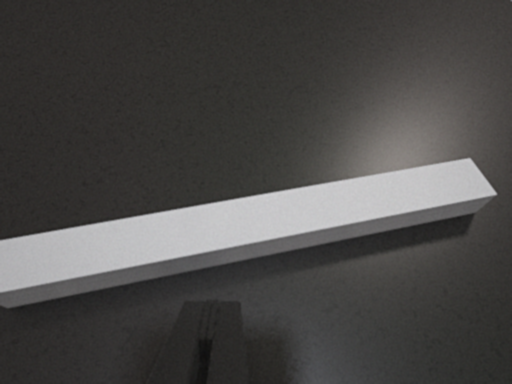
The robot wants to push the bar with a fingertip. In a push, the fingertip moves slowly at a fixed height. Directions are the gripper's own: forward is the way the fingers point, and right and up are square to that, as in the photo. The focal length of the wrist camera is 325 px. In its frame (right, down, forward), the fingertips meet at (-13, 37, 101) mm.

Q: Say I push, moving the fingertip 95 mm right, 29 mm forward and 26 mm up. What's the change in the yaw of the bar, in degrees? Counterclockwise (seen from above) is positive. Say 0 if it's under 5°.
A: 0

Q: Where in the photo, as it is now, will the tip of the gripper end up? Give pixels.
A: (466, 206)

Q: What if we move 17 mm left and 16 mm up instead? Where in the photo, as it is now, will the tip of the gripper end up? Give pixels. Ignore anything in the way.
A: (154, 265)

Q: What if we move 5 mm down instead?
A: (213, 325)

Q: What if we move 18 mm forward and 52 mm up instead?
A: (214, 138)
